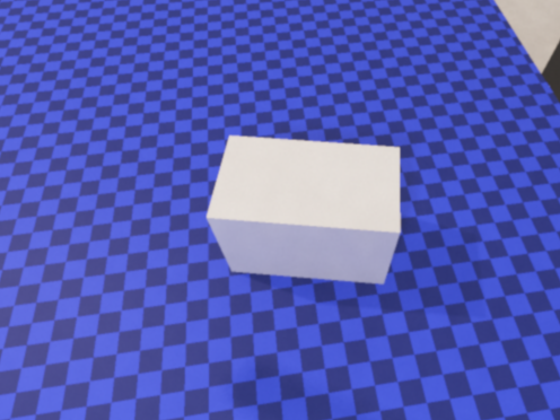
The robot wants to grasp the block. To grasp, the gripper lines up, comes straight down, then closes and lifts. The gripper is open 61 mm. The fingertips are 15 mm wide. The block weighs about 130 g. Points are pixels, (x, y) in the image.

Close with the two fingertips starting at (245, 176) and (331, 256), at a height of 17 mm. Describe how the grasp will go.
A finger hits the block on the way in.
